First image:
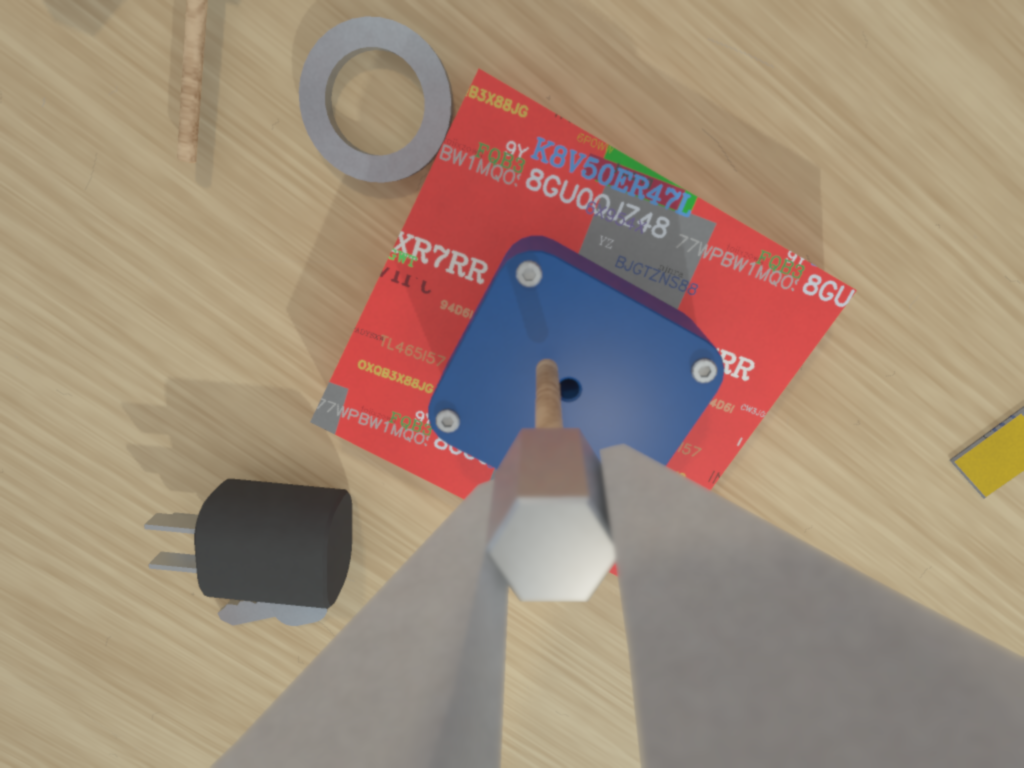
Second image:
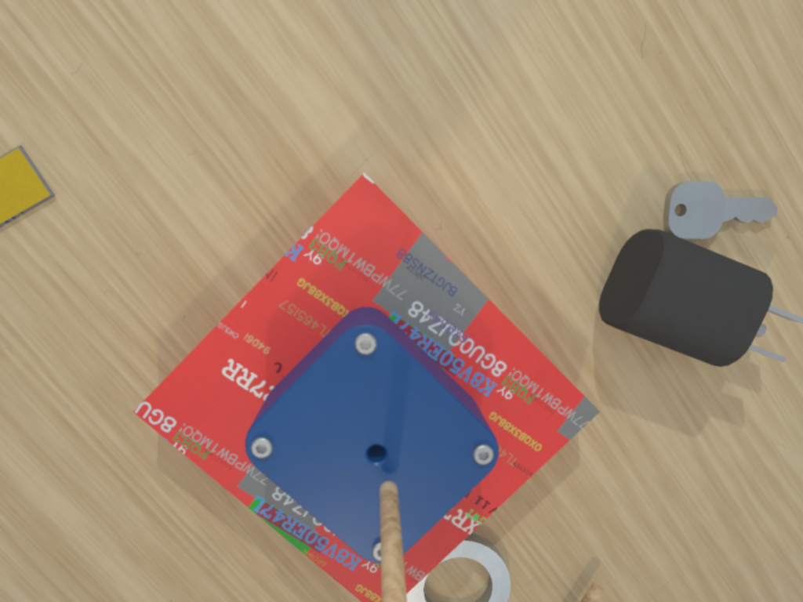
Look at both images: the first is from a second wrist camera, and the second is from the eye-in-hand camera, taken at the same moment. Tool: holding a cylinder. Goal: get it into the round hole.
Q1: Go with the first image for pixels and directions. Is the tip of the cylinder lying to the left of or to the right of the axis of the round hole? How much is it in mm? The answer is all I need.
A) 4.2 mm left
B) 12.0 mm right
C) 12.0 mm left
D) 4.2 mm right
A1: A

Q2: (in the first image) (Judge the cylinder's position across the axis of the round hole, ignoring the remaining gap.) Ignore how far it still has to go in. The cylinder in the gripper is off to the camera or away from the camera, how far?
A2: To the camera, 6.2 mm.

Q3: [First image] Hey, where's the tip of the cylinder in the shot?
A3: (547, 368)

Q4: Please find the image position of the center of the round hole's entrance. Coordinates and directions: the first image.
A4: (568, 389)

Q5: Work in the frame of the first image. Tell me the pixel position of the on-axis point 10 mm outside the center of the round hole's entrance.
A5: (570, 406)

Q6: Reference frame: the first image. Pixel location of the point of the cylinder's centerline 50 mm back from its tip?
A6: (551, 481)

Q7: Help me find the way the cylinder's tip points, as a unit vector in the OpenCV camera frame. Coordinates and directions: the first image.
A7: [0.04, -0.32, 0.95]

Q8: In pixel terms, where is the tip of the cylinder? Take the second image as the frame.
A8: (388, 488)

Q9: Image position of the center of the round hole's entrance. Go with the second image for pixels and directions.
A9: (376, 454)

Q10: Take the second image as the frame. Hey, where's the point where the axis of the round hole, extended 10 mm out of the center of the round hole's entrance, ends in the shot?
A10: (377, 474)

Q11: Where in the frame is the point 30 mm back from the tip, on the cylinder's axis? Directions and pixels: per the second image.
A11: (392, 571)

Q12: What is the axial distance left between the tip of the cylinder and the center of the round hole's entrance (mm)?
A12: 4.2 mm

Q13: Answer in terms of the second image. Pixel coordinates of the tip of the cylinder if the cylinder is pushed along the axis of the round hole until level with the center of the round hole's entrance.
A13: (387, 480)

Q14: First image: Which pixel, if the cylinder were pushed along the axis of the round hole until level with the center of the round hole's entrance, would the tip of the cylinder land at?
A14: (546, 362)

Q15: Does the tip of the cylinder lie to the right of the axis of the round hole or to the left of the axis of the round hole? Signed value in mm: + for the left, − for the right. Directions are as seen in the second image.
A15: -2.5

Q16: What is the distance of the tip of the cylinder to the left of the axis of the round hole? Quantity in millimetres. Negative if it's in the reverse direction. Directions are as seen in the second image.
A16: -2.5

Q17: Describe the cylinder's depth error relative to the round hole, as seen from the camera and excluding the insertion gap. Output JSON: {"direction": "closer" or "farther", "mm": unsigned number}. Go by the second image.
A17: {"direction": "farther", "mm": 7.1}

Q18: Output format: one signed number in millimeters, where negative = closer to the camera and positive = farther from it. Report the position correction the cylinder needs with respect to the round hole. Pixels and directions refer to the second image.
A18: -7.1
